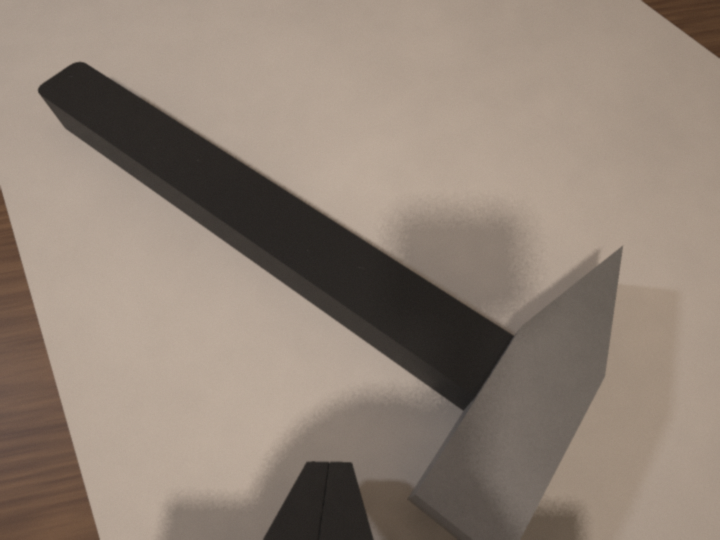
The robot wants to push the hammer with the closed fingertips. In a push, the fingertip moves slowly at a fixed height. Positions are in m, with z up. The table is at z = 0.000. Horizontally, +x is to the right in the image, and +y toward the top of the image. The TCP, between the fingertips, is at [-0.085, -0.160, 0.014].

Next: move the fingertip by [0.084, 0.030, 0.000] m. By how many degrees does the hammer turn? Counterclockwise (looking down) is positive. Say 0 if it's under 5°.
50

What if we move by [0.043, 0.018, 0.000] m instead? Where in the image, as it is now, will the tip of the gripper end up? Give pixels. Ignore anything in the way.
[467, 406]
